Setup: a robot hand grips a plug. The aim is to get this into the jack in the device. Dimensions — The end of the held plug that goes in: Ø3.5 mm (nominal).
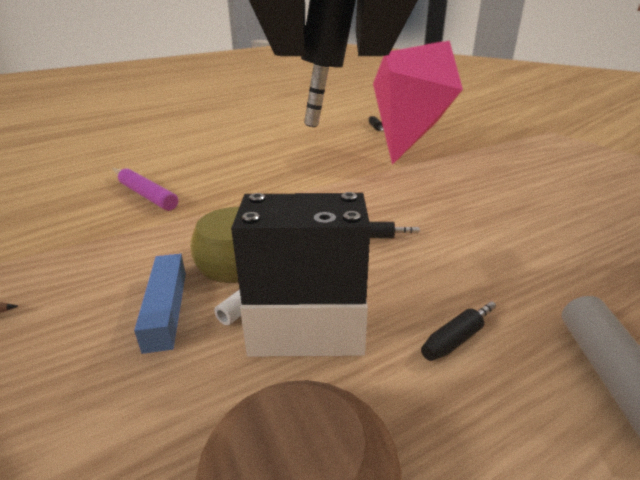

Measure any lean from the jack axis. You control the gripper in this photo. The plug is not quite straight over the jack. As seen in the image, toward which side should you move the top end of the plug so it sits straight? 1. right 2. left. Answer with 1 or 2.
2
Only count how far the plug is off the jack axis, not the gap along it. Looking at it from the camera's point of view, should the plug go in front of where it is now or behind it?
behind
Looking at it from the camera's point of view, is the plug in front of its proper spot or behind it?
front
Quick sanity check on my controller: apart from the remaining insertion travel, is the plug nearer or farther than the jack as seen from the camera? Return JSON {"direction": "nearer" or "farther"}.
{"direction": "nearer"}
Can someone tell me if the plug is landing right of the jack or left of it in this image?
It's landing left of it.
